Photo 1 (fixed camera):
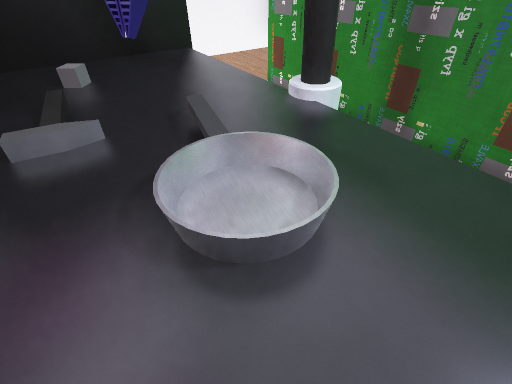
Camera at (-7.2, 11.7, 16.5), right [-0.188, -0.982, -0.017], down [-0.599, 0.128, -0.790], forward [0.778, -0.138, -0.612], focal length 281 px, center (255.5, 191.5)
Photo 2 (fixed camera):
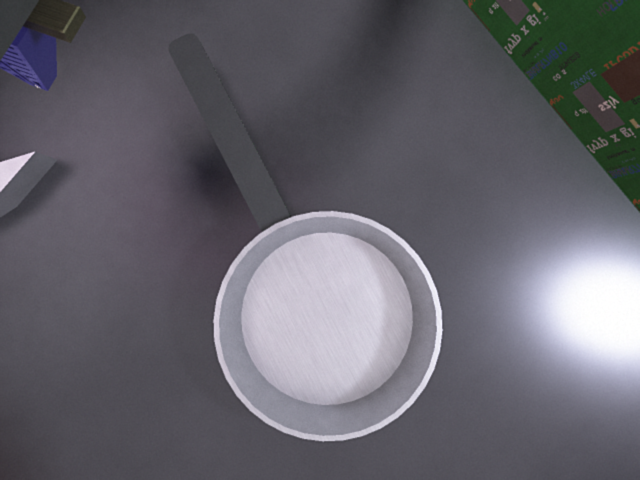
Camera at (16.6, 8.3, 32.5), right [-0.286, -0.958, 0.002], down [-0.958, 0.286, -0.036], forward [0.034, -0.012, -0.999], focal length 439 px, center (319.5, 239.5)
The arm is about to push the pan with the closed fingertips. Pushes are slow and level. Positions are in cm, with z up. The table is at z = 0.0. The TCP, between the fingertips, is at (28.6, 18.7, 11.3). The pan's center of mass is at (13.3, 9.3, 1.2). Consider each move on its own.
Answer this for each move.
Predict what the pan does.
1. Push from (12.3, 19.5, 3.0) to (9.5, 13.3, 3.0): It slides, and turns counterclockwise by about 25° (seen from above).
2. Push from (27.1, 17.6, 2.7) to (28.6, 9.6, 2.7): It slides, and turns clockwise by about 15° (seen from above).
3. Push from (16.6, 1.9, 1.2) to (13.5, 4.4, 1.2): It slides, and turns clockwise by about 10° (seen from above).
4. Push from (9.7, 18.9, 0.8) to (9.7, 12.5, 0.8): It slides, and turns counterclockwise by about 20° (seen from above).
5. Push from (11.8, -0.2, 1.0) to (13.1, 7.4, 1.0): It slides along with almost no turn.
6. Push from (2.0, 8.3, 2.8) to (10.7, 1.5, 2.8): It slides, and turns counterclockwise by about 25° (seen from above).
